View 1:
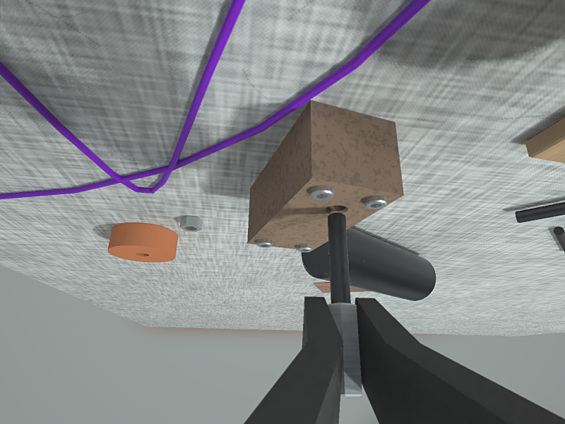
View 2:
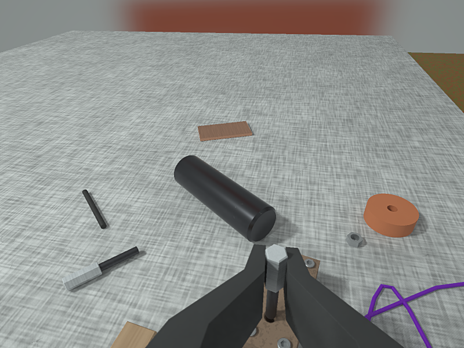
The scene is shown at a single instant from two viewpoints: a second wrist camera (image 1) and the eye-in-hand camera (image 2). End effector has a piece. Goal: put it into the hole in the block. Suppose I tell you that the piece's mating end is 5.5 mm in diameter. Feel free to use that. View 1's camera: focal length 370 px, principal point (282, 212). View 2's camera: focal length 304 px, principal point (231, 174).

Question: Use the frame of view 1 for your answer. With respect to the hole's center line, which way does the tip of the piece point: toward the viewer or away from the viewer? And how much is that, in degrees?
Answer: Away, 2.2 deg
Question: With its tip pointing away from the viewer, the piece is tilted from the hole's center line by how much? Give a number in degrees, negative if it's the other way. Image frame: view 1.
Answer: 2.2
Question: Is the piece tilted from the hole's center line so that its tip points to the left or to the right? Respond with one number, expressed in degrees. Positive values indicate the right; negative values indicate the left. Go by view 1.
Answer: -0.3
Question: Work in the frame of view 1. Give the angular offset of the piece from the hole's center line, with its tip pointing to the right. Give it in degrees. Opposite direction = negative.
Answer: -0.3
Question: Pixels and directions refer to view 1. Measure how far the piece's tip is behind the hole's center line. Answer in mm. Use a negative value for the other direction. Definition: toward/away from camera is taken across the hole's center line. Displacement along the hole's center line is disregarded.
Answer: 0.1
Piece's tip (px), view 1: (336, 215)
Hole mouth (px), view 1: (336, 209)
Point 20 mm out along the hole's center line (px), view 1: (339, 275)
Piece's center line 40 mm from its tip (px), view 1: (343, 357)
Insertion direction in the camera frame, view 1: [0.01, -0.93, 0.37]
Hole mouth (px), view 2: (270, 316)
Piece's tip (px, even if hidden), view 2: (270, 314)
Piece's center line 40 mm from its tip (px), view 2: (275, 265)
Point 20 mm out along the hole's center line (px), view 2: (272, 293)
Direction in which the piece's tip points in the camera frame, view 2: [0.03, 0.79, 0.61]
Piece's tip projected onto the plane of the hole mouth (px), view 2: (270, 316)
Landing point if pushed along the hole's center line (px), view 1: (336, 209)
